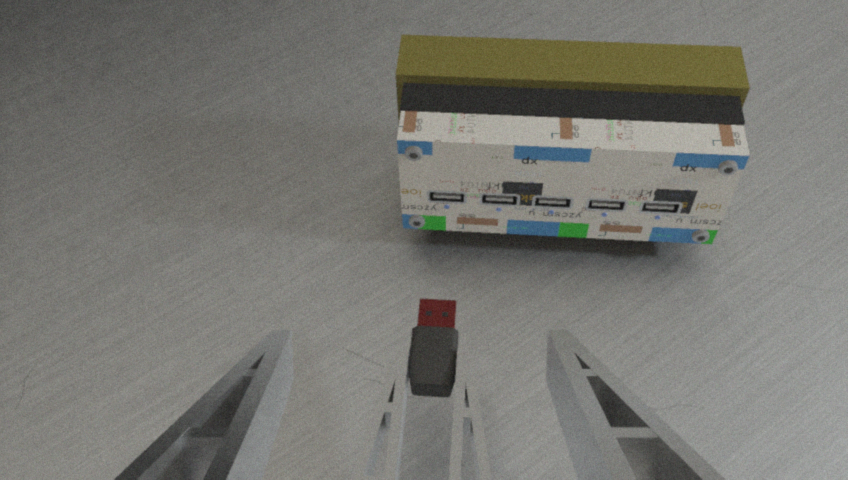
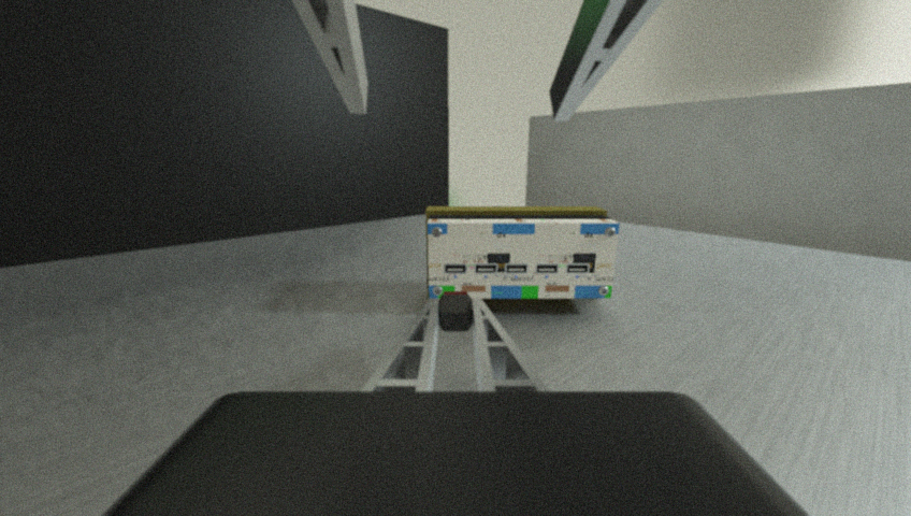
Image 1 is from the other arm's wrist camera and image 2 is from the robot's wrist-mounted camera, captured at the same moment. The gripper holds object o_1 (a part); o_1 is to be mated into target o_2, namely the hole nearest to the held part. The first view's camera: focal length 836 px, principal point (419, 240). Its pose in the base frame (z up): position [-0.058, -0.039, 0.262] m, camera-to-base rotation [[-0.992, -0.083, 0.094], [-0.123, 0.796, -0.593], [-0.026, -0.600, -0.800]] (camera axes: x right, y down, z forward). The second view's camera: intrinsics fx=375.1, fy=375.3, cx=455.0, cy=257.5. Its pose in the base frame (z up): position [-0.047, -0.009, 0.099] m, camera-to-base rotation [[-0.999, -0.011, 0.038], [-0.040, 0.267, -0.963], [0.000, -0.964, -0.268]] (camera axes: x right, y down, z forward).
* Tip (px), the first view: (438, 302)
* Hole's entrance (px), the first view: (446, 197)
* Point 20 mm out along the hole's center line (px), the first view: (443, 241)
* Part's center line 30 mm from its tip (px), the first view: (431, 385)
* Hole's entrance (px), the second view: (455, 268)
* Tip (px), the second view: (455, 295)
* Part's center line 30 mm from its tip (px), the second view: (455, 320)
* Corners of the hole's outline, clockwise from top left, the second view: (445, 264), (465, 264), (465, 272), (445, 272)
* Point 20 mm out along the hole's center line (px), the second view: (455, 279)
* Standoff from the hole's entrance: 44.8 mm
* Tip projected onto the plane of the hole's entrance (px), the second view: (455, 268)
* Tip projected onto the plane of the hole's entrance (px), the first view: (447, 197)
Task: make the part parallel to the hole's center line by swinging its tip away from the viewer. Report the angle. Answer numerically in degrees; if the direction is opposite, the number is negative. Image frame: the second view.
0
